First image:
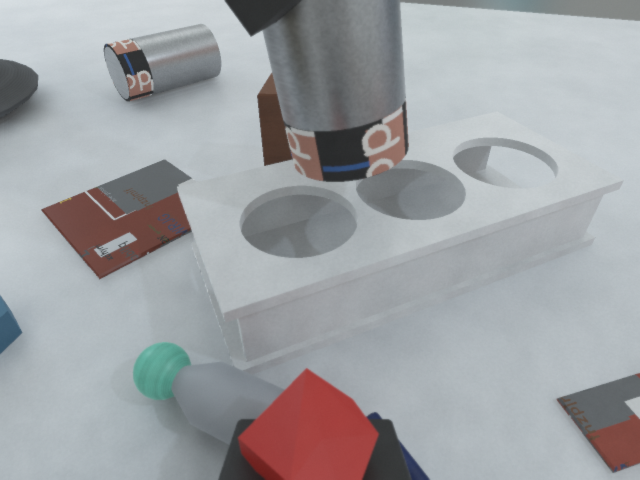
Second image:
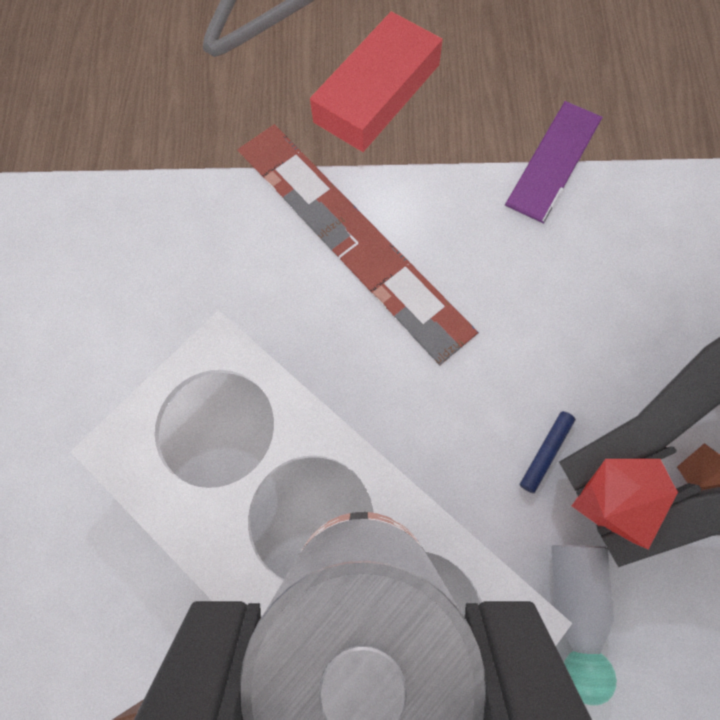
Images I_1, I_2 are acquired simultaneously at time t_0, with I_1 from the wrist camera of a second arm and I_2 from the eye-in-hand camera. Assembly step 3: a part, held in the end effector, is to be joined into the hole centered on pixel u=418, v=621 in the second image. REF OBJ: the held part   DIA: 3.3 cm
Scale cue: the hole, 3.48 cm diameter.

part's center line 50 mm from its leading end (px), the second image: [362, 659]
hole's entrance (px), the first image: [298, 218]
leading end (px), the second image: [362, 582]

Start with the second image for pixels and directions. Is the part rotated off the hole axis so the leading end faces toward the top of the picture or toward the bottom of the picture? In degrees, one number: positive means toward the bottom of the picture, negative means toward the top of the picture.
-10
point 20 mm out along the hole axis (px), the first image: [295, 158]
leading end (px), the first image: [350, 152]
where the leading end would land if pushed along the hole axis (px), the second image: [364, 579]
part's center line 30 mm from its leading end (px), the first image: [333, 43]

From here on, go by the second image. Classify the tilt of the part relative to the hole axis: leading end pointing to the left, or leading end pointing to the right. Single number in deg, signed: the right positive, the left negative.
-1

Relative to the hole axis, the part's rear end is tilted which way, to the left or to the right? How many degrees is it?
right, 1°
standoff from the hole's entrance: 17 mm
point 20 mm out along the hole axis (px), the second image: [424, 631]

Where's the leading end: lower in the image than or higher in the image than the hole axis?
higher

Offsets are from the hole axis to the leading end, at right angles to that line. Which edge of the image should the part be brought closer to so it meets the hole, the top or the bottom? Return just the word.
bottom
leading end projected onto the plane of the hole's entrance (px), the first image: [348, 200]
